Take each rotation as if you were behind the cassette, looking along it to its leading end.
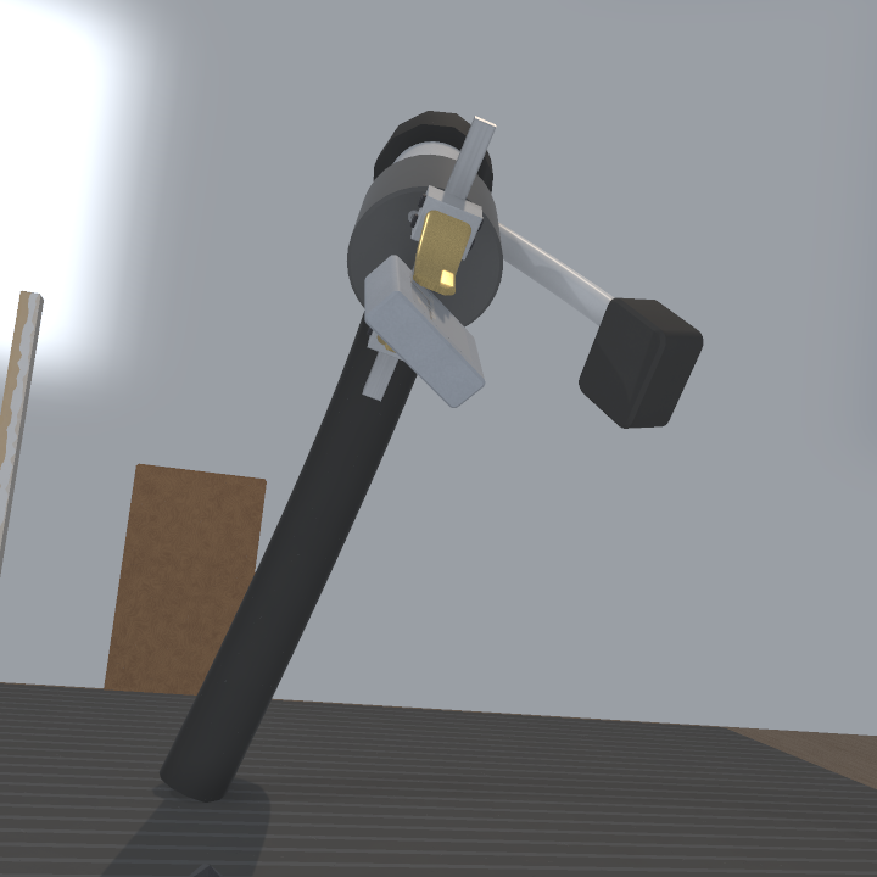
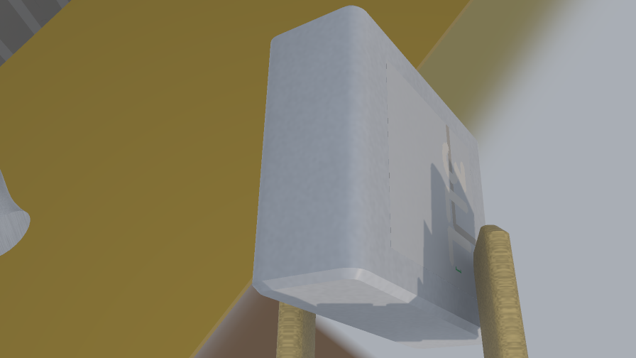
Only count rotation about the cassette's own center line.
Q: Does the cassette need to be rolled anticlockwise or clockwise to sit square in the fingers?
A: Clockwise
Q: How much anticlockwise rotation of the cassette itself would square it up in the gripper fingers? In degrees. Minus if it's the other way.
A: -27
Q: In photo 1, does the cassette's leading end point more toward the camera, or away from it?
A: Toward
